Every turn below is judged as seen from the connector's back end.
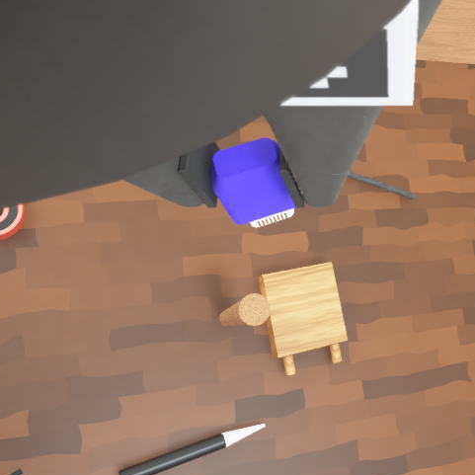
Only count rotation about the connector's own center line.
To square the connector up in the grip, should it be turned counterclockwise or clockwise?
clockwise
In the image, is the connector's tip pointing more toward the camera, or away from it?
away
